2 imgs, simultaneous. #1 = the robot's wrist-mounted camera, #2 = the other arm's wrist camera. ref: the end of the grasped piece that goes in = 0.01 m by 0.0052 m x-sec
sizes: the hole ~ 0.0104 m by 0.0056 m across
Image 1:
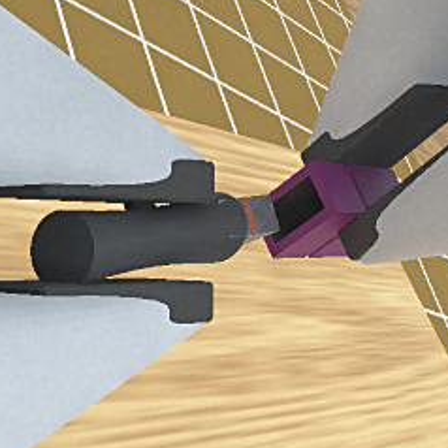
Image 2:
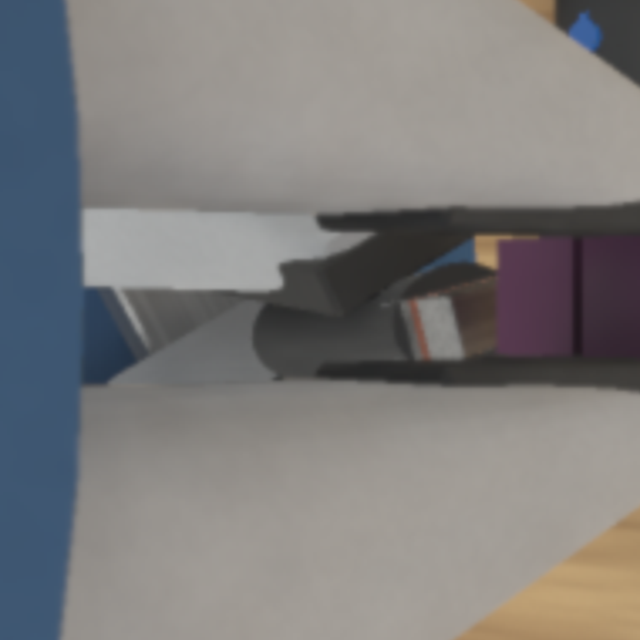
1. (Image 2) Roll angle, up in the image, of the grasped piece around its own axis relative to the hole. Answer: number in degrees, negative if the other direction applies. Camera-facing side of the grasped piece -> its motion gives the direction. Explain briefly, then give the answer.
Across its tip, its midline runs from [498, 284] to [512, 342]
Matched to the hole, that would run from [504, 283] to [506, 343]
So it's rolled about 14° down in the image
Answer: -14
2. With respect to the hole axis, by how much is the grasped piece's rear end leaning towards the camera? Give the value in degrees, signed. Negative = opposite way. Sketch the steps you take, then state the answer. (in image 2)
Tip at [505, 313]
30 mm back along its center line: [326, 328]
If it were straight, that would be at [285, 311]
The difference has a component of 38.8 px farther from the camera
At about 9.33 px/mm, that's 38.8 / 9.33 = 4.2 mm
Its rear end leans asin(4.2 / 30) = 8° that way, so its tip points closer to the camera
Answer: -8
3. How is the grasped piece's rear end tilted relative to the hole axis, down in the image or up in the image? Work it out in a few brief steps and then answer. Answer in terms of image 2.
Tip at [505, 313]
30 mm back along its center line: [326, 328]
If it were straight, that would be at [285, 311]
The difference has a component of 17.4 px down in the image
At about 10.76 px/mm, that's 17.4 / 10.76 = 1.6 mm
Its rear end leans asin(1.6 / 30) = 3° that way, so its tip points up in the image
Answer: Down
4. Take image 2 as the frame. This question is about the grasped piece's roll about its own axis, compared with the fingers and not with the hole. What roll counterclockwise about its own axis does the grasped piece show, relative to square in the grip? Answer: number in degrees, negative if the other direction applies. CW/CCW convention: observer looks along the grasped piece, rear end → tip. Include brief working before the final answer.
Across its tip, its midline runs from [498, 284] to [512, 342]
Square in the fingers, that would run from [491, 287] to [519, 338]
So it's rolled about 17° counterclockwise
Answer: +17
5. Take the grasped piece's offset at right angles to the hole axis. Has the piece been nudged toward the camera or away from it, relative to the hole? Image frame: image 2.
Away from it
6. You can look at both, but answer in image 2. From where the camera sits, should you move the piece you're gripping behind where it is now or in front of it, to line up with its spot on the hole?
In front
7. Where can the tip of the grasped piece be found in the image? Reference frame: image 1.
[252, 222]
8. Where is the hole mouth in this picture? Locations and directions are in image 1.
[292, 209]
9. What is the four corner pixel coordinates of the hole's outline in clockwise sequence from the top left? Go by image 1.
[260, 211], [309, 175], [325, 208], [275, 244]
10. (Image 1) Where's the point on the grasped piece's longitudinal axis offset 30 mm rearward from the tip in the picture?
[77, 248]
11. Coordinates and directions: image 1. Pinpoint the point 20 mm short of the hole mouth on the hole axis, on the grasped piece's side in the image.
[202, 206]
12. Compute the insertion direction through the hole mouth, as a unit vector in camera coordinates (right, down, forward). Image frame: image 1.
[0.54, 0.00, 0.84]
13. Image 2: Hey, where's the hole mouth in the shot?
[563, 296]
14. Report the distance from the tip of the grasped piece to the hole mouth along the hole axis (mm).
8.7 mm
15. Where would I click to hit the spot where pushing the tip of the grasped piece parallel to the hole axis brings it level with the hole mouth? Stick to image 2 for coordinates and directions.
[578, 313]
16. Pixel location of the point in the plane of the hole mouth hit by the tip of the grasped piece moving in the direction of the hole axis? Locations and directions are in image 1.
[288, 223]
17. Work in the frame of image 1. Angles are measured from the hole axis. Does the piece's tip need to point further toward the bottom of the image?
Yes
